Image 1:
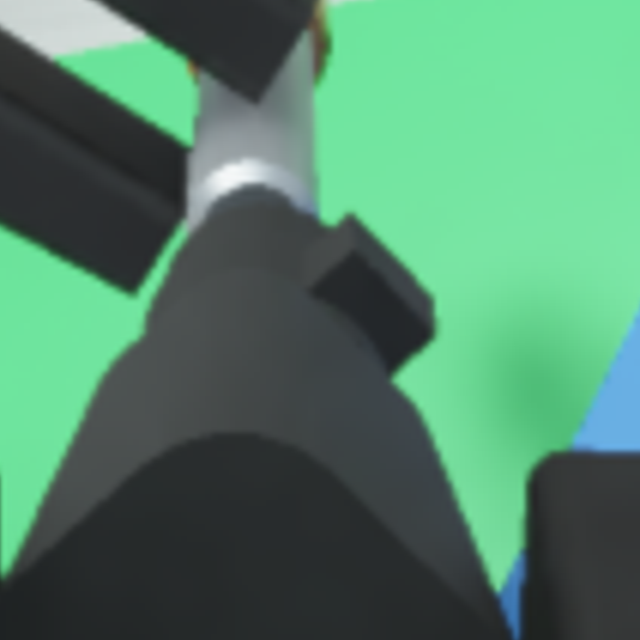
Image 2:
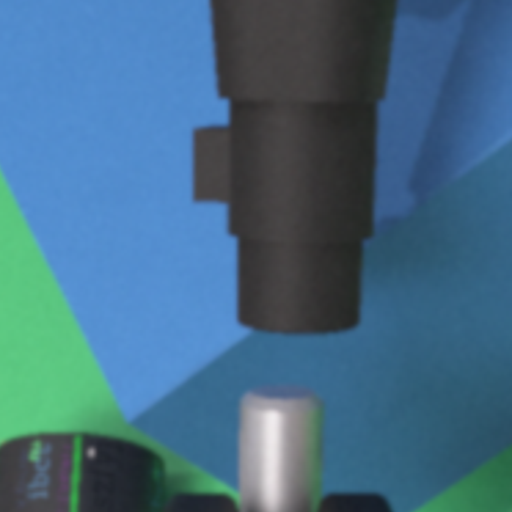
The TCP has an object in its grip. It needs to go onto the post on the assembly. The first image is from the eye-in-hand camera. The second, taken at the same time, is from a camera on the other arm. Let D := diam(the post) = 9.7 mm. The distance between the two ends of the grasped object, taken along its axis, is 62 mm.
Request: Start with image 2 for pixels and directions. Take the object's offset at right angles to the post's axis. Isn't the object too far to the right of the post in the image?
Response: Yes

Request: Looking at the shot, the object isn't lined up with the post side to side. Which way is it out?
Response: Right

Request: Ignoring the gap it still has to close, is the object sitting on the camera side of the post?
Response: No
